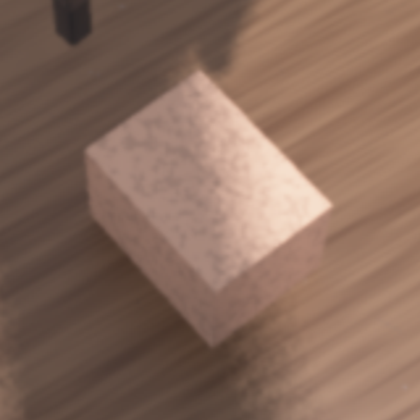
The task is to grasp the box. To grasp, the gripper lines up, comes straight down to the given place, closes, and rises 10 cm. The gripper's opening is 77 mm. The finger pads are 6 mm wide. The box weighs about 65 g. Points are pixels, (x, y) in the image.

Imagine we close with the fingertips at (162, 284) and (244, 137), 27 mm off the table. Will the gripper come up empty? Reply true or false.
false
